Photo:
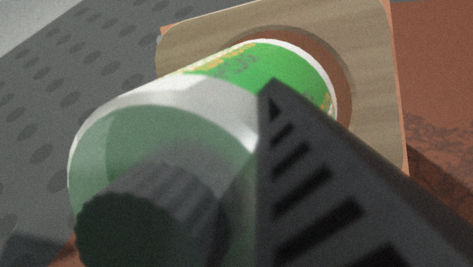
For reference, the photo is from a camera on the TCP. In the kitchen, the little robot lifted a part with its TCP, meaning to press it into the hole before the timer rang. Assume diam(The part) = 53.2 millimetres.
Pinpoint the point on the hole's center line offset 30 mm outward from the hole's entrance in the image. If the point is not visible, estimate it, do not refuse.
(252, 124)
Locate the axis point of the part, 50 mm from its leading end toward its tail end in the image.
(220, 161)
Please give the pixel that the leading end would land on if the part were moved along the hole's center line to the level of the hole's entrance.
(269, 105)
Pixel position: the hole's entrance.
(272, 108)
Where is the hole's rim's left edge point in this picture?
(202, 103)
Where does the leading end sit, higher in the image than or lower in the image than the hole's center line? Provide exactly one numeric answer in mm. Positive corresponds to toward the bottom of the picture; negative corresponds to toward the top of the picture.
-1.0
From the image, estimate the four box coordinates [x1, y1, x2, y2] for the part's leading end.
[206, 44, 331, 167]
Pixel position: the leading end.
(265, 109)
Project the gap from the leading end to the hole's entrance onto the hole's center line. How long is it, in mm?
7.5 mm
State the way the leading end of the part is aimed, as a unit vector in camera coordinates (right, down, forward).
[0.36, -0.36, 0.86]
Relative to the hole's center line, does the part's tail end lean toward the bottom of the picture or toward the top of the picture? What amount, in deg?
down, 6 deg
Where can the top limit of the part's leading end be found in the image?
(266, 43)
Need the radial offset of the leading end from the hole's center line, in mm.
1.4 mm
